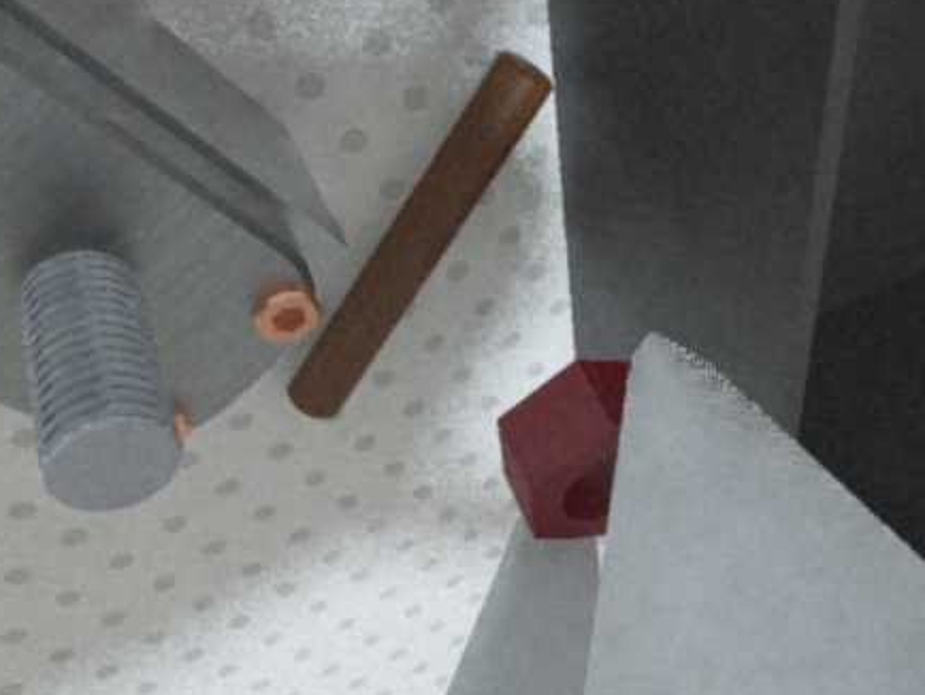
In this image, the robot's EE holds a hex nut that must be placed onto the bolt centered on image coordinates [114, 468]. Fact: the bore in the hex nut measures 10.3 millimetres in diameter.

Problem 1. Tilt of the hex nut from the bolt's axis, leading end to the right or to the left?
right
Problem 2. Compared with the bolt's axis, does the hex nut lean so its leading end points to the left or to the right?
right
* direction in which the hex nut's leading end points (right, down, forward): [-0.43, -0.67, 0.60]
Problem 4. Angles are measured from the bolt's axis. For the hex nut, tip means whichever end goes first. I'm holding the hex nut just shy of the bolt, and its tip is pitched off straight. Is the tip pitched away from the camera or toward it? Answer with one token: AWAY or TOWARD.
TOWARD
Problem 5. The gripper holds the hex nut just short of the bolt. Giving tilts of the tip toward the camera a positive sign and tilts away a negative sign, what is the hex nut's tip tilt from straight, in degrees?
+5°
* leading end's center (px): [576, 416]
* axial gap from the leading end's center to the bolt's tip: 1 mm
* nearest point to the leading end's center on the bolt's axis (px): [116, 478]
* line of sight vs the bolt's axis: 46°
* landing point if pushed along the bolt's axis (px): [571, 409]
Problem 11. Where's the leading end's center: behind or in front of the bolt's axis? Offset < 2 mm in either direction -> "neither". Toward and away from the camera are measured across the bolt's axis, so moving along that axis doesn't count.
behind
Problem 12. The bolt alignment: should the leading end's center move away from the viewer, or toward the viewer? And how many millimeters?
17 mm toward
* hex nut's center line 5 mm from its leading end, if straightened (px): [599, 452]
